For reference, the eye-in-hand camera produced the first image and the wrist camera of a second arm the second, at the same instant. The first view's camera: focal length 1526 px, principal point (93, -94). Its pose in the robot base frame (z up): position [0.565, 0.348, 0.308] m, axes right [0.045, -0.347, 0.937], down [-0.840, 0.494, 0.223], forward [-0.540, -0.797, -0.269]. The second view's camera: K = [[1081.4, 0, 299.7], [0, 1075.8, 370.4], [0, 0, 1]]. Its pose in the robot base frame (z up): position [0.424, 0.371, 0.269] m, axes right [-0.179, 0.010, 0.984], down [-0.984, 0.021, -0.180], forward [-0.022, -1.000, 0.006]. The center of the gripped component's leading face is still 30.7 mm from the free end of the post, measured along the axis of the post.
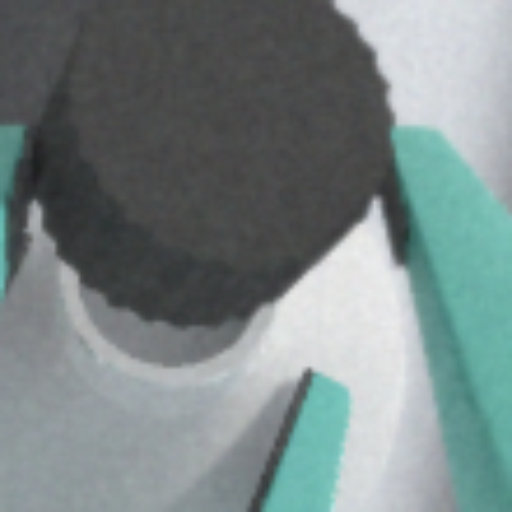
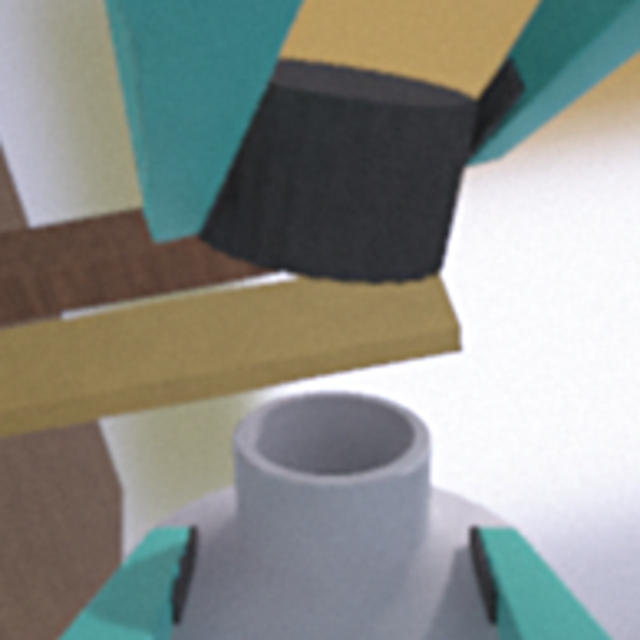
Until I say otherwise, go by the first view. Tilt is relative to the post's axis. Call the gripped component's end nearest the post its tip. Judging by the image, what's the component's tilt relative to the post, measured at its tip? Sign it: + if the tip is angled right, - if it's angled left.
-10°
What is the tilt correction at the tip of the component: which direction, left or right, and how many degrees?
Right, 10°
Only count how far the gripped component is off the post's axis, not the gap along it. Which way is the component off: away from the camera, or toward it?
away
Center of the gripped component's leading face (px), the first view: (180, 176)
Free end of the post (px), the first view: (170, 272)
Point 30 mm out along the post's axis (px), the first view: (187, 195)
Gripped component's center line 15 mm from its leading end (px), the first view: (213, 130)
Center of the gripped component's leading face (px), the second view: (319, 243)
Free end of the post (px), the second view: (332, 432)
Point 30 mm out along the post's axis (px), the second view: (331, 251)
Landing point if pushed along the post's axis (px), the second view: (322, 427)
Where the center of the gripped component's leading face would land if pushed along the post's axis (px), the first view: (164, 257)
